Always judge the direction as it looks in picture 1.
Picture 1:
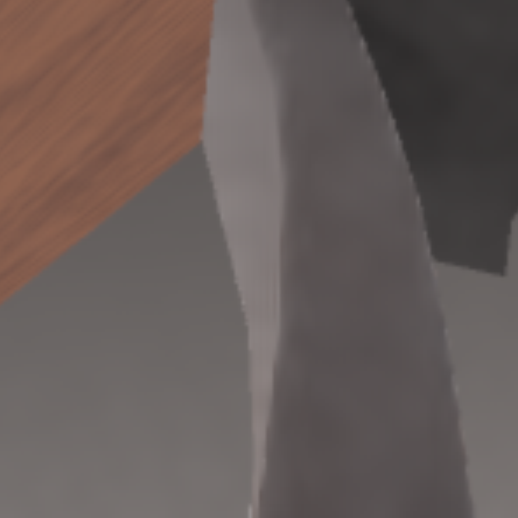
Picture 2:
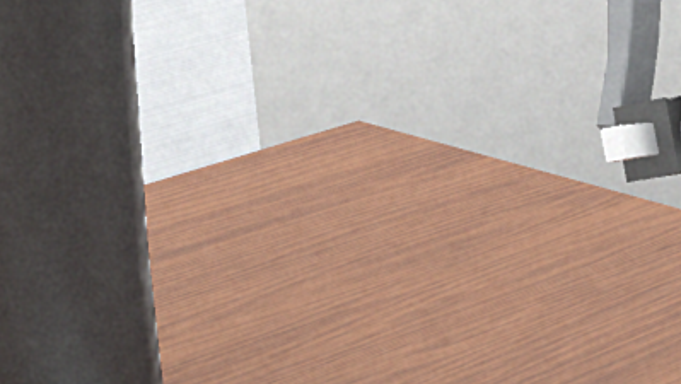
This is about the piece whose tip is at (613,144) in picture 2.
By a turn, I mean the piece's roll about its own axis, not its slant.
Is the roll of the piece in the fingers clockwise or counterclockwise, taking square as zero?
Clockwise
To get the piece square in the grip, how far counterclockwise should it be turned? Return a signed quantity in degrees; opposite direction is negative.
15
